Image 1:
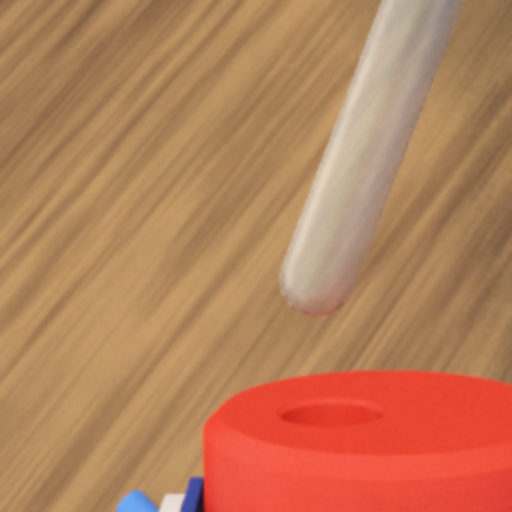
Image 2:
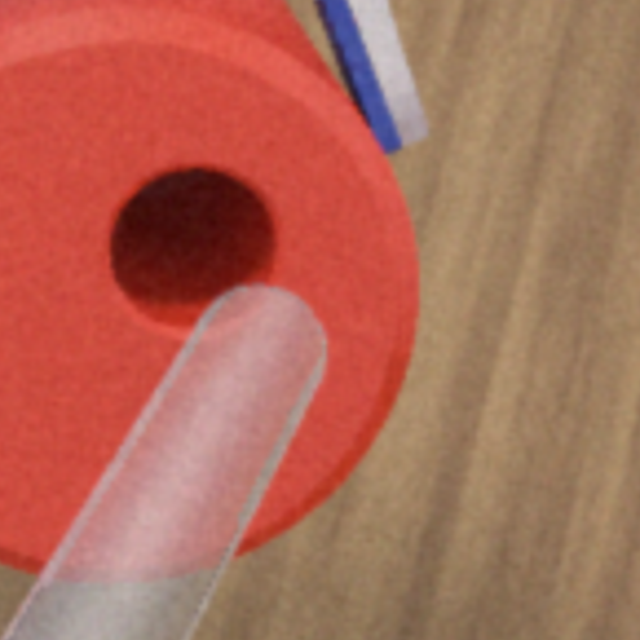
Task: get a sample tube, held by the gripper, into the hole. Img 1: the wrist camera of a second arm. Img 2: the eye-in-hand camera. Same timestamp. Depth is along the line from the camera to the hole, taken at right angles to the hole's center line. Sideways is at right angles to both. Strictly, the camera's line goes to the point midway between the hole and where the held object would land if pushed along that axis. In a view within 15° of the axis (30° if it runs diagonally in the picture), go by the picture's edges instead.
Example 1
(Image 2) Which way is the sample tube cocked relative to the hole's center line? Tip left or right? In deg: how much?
right, 21°
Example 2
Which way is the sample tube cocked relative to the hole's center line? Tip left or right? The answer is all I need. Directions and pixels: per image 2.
right
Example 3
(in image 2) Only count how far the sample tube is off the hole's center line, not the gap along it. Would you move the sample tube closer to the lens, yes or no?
Yes
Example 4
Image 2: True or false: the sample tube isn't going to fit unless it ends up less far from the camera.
True
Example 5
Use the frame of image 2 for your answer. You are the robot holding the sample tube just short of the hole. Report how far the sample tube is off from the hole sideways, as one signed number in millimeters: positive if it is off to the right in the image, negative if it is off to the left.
+4 mm
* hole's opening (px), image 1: [331, 411]
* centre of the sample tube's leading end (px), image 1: [303, 312]
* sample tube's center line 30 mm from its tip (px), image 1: [387, 93]
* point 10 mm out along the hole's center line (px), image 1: [331, 334]
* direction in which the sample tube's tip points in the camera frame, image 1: [-0.36, 0.92, 0.15]
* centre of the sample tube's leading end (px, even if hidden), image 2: [274, 325]
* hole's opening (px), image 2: [194, 251]
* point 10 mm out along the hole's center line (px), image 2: [207, 291]
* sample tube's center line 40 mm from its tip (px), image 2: [123, 594]
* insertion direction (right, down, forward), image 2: [-0.03, -0.27, 0.96]
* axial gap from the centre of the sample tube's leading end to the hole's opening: 12 mm
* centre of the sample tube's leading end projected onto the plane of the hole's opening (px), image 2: [253, 274]
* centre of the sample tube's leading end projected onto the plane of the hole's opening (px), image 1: [304, 404]
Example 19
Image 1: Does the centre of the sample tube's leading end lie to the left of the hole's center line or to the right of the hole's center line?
left
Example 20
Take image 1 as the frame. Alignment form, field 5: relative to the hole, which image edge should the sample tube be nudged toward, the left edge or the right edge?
Right edge
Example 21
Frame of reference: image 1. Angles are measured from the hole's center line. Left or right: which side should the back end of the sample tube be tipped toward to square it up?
Left
